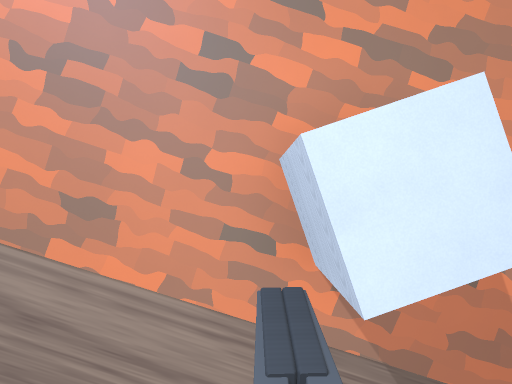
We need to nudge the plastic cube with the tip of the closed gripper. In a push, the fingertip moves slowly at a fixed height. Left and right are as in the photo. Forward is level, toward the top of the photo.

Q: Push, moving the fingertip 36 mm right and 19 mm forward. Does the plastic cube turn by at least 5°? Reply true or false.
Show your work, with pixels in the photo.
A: The push goes from (281, 308) to (385, 252).
In the photo, it goes mostly right.
The center of mass is at (376, 194). Projected to the push's height, it's at (414, 195).
The push's line passes below the center of mass.
Pushing right, below the center of mass, turns it counterclockwise.
Answer: true

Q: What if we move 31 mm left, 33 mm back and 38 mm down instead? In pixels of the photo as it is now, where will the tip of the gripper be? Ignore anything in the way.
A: (209, 341)

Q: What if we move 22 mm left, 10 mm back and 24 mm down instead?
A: (223, 305)

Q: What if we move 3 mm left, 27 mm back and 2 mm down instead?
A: (271, 382)

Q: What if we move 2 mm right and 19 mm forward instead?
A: (285, 252)

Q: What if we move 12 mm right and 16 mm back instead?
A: (314, 354)
